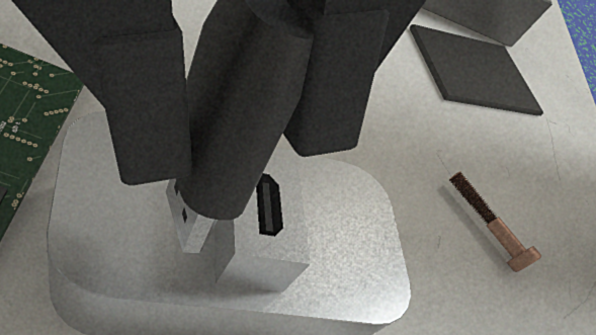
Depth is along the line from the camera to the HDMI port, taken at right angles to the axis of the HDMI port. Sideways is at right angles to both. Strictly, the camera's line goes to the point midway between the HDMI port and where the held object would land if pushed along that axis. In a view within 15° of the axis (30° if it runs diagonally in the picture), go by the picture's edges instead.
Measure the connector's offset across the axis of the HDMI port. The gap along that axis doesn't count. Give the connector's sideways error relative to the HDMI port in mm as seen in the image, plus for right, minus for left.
-11 mm

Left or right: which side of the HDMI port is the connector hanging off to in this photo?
left

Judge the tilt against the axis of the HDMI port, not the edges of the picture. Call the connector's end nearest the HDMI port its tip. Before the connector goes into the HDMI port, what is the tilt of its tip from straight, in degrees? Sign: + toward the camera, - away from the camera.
+14°

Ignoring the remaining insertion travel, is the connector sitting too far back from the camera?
No.

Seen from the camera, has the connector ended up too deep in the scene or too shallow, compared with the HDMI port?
Too shallow

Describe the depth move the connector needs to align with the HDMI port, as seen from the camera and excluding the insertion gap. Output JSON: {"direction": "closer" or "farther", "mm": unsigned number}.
{"direction": "farther", "mm": 15}

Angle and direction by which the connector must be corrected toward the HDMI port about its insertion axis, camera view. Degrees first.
10° clockwise
